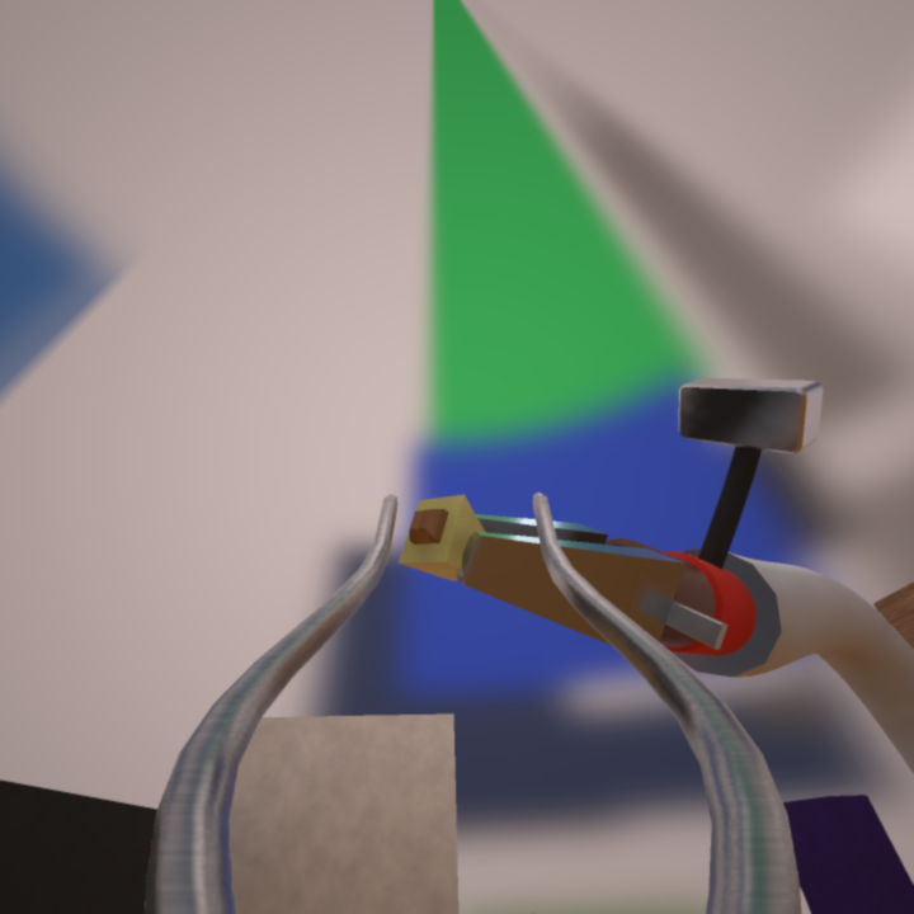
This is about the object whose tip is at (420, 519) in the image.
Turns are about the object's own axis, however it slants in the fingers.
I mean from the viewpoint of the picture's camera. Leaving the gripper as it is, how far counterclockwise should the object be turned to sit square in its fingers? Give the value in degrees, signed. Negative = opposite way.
-27
